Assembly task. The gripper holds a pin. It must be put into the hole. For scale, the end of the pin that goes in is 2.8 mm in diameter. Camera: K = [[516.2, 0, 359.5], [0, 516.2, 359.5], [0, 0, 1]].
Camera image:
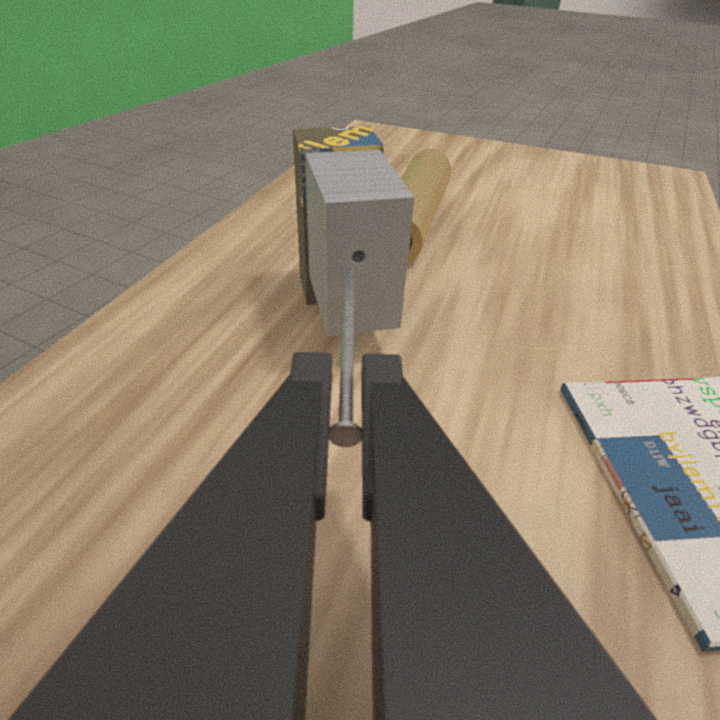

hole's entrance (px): [358, 257]
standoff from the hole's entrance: 2.0 mm

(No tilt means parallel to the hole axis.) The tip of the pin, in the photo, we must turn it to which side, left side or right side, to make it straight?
left

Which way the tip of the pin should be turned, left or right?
It should be turned to the left.
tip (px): [349, 266]
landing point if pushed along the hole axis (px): [347, 262]
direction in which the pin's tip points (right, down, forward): [0.00, -0.66, 0.75]

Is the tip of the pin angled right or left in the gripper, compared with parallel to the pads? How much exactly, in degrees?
0 degrees
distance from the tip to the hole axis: 3.2 mm
